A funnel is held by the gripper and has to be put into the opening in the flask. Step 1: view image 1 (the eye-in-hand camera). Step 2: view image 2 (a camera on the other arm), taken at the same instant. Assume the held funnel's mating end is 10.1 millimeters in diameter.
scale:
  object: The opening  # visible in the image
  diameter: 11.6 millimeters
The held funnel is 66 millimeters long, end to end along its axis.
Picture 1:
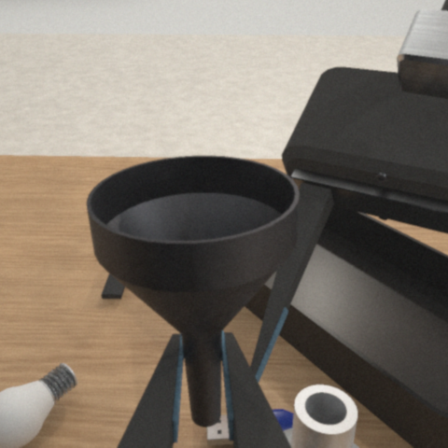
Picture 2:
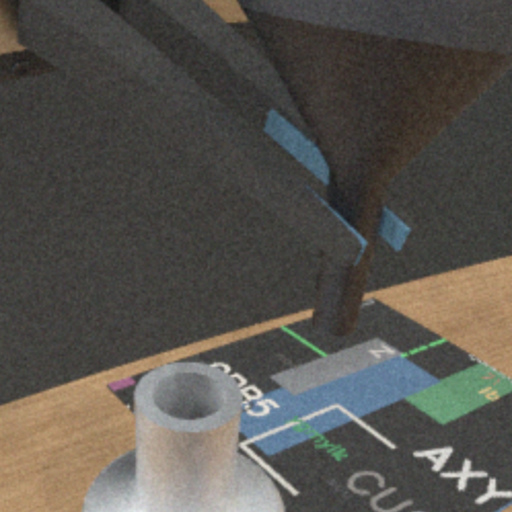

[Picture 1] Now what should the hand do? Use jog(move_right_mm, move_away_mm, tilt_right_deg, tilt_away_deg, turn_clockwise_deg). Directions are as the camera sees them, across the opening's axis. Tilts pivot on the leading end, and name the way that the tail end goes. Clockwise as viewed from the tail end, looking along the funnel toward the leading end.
jog(32.2, 7.3, 1, 3, 0)

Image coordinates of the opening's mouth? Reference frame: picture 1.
(325, 408)

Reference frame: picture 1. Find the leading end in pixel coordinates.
(206, 414)

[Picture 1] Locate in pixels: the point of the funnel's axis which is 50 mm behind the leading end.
(197, 255)

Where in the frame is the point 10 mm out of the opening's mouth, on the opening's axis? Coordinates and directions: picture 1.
(329, 379)

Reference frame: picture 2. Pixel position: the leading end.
(333, 324)

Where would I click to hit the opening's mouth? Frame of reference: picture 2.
(188, 395)

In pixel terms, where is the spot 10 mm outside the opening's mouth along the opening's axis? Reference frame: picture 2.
(191, 344)

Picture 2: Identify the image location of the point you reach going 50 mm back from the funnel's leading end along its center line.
(378, 53)

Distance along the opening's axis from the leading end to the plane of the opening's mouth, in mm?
0.9 mm

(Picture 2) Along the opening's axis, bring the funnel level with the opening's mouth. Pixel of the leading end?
(333, 328)

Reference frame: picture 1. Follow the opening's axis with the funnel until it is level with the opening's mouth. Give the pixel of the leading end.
(206, 416)

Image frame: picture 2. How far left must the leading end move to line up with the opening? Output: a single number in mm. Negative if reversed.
22.7

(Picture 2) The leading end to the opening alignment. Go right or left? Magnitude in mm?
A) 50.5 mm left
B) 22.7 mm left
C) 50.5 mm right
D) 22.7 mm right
B
